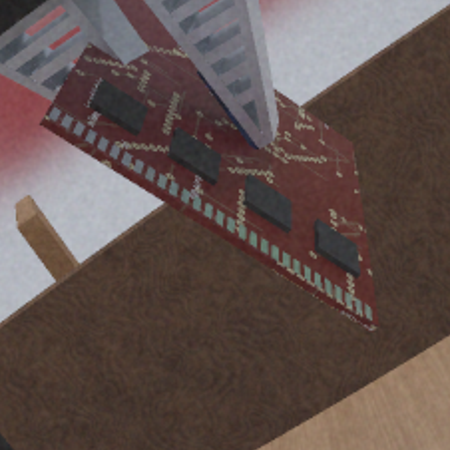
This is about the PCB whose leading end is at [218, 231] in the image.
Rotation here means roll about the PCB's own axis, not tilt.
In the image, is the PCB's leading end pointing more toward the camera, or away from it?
toward
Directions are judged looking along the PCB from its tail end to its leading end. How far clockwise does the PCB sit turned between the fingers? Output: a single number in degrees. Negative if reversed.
20
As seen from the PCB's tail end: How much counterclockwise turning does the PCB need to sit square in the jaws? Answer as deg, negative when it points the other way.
20
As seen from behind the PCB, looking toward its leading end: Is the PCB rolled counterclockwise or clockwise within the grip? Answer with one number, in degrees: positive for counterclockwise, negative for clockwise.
-20
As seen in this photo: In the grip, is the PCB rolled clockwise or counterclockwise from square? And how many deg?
20° counterclockwise
